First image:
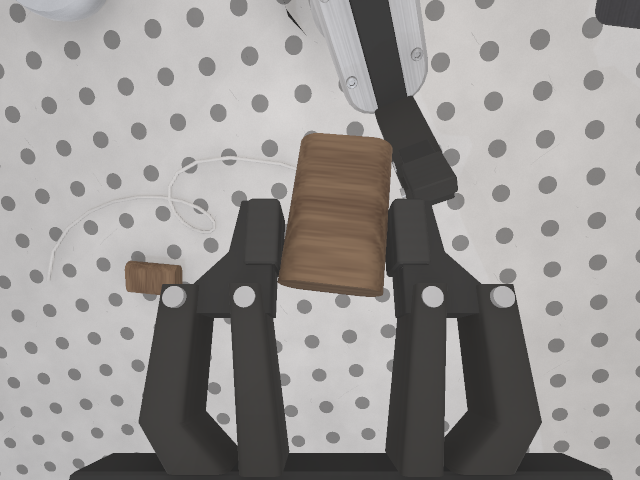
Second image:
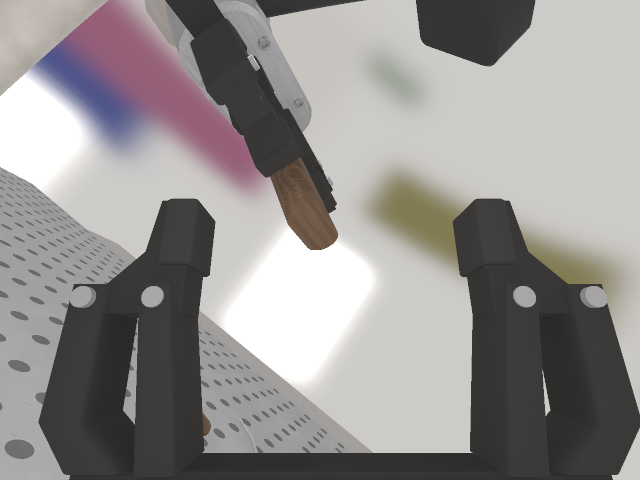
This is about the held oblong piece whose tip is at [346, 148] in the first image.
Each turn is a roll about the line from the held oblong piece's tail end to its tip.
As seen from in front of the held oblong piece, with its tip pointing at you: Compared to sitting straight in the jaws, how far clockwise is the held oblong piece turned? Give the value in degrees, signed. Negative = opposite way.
+2.6
